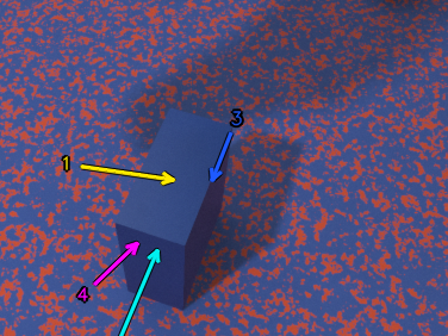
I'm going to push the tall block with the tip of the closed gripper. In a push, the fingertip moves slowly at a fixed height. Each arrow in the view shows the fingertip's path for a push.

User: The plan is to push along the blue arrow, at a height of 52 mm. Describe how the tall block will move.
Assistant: It slides, and turns clockwise by about 15° (seen from above).
